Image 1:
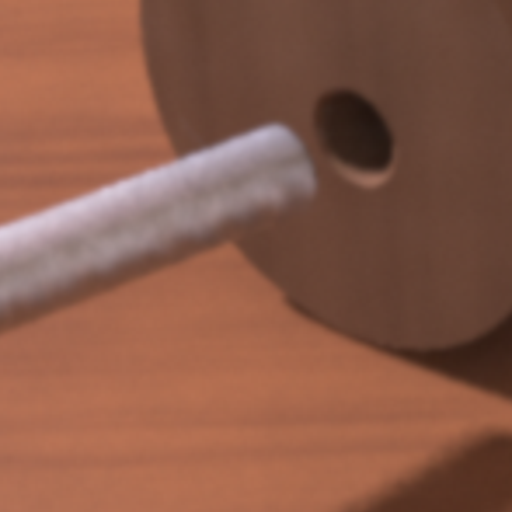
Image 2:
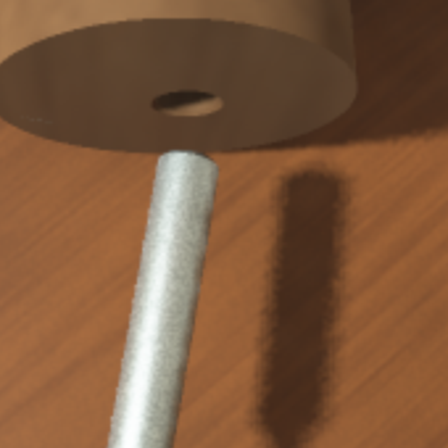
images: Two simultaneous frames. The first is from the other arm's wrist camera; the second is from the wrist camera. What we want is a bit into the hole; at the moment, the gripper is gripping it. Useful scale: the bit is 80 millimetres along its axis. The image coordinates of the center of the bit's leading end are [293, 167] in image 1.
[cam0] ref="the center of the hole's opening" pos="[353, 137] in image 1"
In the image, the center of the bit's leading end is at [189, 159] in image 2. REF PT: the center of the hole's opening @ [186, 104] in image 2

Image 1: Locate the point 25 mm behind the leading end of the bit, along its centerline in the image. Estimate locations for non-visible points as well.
[21, 273]

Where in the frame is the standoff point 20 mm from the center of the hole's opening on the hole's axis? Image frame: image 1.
[179, 246]

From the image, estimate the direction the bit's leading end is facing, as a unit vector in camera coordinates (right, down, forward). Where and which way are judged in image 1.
[0.80, -0.34, 0.49]

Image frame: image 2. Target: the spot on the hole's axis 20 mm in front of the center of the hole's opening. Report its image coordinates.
[190, 268]

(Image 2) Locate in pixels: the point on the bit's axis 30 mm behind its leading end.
[146, 414]

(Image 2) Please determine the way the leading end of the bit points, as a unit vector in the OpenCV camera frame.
[0.18, -0.98, 0.10]

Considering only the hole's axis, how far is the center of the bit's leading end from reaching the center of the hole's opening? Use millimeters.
7.2 mm

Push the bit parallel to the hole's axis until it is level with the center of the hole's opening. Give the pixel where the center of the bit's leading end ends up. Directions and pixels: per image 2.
[188, 101]

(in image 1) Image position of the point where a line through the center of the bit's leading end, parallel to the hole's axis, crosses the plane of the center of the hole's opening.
[354, 129]

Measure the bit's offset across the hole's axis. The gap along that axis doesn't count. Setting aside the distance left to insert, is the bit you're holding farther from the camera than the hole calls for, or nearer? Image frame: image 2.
Nearer

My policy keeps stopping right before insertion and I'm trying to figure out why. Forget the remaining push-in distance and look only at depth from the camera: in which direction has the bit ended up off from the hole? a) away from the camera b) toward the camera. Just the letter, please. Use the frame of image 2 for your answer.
b

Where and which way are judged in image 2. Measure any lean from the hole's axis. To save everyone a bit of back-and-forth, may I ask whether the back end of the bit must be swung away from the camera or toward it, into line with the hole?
Away

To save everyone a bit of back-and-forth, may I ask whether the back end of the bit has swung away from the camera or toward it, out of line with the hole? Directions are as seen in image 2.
Toward

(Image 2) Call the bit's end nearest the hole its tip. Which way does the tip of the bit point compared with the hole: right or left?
Right

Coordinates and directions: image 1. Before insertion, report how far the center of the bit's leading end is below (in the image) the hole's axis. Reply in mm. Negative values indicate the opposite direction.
-0.5
